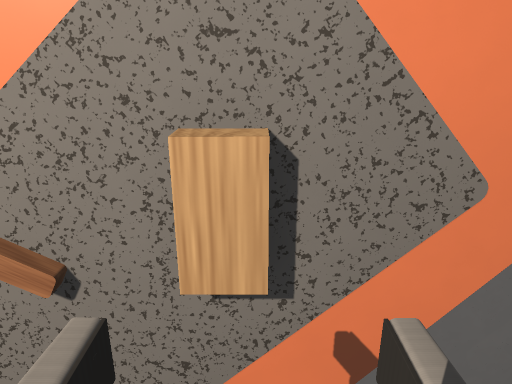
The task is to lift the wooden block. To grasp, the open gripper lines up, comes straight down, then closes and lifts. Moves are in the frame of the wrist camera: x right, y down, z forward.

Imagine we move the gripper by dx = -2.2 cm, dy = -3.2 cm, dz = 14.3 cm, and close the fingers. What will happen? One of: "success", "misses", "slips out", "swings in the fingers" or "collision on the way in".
success

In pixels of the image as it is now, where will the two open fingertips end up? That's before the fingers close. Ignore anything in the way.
[162, 210] and [275, 210]

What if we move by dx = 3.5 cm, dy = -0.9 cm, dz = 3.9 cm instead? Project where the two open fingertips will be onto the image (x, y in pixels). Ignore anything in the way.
[240, 283] and [435, 284]

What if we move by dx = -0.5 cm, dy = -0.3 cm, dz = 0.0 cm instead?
[92, 337] and [360, 338]

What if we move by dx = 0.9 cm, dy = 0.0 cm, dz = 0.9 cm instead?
[153, 336] and [400, 337]
